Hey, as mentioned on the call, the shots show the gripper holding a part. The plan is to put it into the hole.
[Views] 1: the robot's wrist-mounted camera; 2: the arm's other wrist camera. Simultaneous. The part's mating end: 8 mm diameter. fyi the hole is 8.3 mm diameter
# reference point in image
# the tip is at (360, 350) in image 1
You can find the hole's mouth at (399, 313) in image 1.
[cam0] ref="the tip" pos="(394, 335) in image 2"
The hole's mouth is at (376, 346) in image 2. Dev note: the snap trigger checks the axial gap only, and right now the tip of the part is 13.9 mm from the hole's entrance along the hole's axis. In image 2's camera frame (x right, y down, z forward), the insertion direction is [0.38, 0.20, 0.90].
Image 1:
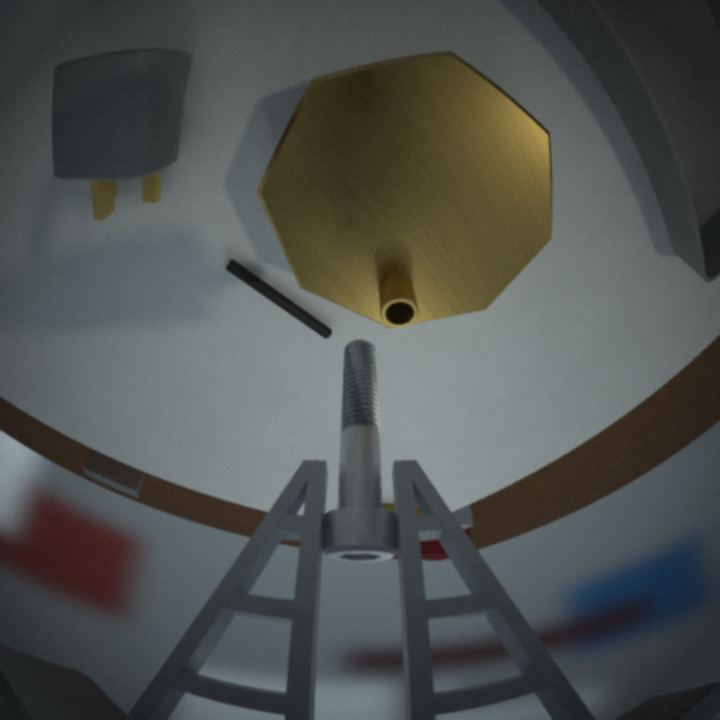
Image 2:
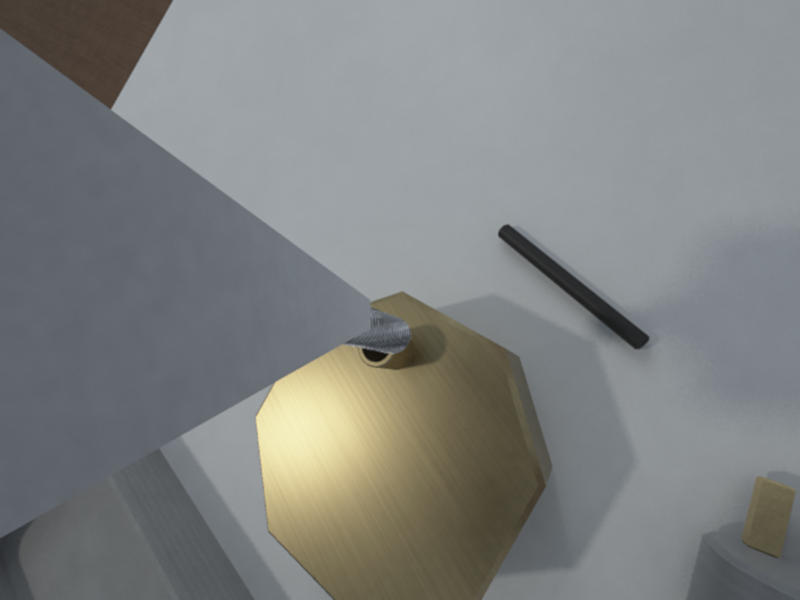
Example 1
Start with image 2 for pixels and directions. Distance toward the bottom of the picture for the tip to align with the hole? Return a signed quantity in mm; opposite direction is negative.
+3.5
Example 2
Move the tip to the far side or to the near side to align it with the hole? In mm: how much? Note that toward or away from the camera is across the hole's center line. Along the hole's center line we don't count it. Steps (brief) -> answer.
Image 2: tip at (394, 335), hole at (376, 346)
Image 1: tip at (360, 350), hole at (399, 313)
Let g be the gap along the axis, d the offset away from image 2's camera, and s the offset downward in image 2
s ≈ -3.5 mm
In image 2 it looks -3.4 mm out along the axis: 0.44 g + 0.9 d + 0.03 s = -3.4
In image 1 it looks 7.5 mm out along the axis: 0.61 g + 0.33 d - 0.72 s = 7.5
Solving: g = 13.8 mm, d = -10.4 mm
=> 10.4 mm to the far side
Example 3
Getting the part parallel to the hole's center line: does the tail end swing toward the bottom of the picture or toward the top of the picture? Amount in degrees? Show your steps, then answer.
Tip at (394, 335)
10 mm back along its center line: (374, 329)
If it were straight, that would be at (374, 329)
The difference has a component of 0.5 px toward the bottom of the picture
At about 5.14 px/mm, that's 0.5 / 5.14 = 0.1 mm
Its tail end leans asin(0.1 / 10) = 1° that way, so its tip points toward the top of the picture
=> 1° up
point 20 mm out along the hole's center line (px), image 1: (406, 365)
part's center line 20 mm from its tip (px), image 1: (360, 417)
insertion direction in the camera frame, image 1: [0.01, -0.71, 0.70]
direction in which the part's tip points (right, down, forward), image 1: [0.00, -0.71, 0.71]
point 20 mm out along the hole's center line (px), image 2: (335, 337)
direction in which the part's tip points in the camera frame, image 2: [0.38, 0.19, 0.90]
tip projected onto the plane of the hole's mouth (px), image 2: (416, 342)
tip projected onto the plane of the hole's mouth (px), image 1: (360, 316)
